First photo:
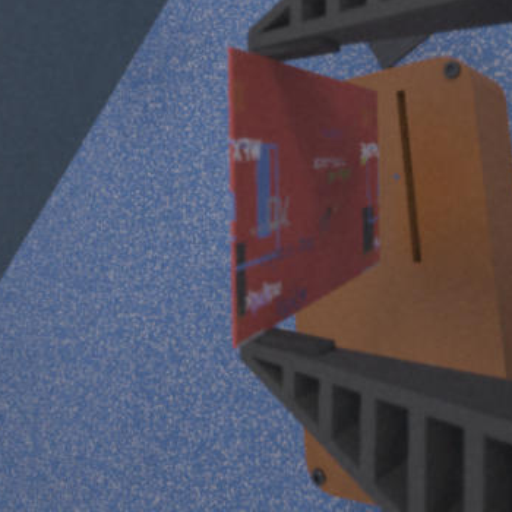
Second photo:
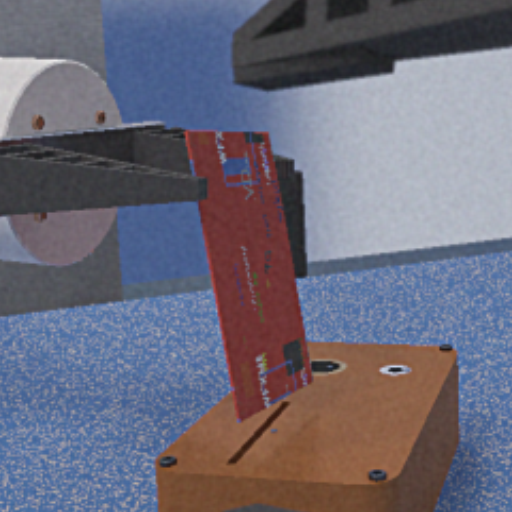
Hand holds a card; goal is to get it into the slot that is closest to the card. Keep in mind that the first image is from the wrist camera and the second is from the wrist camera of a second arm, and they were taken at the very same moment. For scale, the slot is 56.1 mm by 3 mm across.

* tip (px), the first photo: (377, 177)
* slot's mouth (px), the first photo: (408, 175)
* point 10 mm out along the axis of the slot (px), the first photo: (394, 173)
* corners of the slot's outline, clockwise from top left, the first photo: (396, 91), (404, 89), (421, 262), (413, 263)
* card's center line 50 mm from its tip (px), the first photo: (313, 186)
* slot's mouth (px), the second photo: (261, 430)
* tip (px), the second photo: (278, 400)
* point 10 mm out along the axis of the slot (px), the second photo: (259, 400)
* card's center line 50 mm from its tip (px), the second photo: (250, 244)
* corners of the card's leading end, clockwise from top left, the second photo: (239, 421), (309, 382), (312, 382), (242, 421)
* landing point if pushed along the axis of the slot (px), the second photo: (280, 431)
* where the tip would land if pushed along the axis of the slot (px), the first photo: (391, 178)
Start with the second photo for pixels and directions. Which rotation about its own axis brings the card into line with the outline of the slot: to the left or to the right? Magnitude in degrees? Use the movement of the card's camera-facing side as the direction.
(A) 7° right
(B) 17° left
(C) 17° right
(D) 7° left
A
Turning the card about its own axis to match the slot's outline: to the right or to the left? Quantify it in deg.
right, 7°
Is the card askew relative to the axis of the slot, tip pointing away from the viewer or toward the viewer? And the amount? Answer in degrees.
toward, 9°
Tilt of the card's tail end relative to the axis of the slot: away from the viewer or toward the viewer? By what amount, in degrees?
away, 9°
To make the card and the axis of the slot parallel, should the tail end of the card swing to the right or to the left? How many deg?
right, 7°
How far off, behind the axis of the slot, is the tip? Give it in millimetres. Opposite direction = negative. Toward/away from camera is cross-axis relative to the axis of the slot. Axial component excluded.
-1.6
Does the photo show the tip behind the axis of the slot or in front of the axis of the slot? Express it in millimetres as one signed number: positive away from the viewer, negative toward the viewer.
-1.6
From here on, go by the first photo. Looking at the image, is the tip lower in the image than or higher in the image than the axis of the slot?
lower
